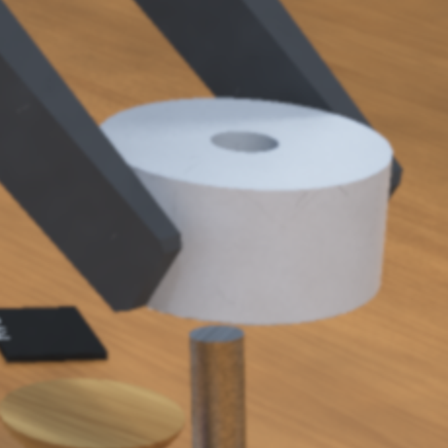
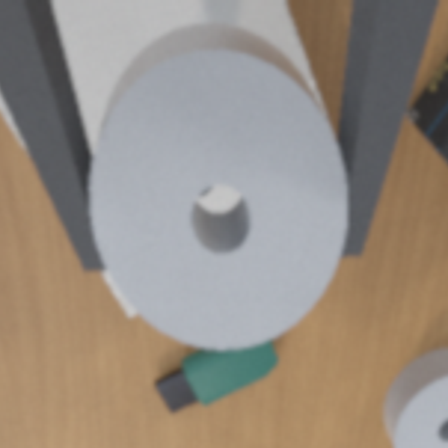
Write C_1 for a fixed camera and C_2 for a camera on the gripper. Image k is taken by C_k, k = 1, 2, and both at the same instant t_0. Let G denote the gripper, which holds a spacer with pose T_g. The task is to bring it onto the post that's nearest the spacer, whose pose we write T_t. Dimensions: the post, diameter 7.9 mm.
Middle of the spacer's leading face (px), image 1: (235, 271)
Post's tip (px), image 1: (216, 333)
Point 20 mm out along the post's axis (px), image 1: (213, 198)
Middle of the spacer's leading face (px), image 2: (217, 181)
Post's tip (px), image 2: (195, 172)
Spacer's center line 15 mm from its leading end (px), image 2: (220, 211)
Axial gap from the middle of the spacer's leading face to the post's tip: 8.4 mm
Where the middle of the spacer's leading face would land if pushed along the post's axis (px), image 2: (216, 172)
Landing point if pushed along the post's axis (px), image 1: (236, 327)

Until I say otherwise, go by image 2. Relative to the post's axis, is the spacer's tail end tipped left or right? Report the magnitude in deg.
Right, 1°

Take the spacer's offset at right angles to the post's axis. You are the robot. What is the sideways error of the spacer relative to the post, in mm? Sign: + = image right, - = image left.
+3.9 mm

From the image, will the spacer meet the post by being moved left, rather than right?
Yes

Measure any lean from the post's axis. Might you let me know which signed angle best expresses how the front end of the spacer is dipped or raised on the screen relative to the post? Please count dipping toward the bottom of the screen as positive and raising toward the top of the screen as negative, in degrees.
-6°

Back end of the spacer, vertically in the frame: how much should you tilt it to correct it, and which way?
6°, up

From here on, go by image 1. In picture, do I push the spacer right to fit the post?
No

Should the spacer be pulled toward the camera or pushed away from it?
pulled
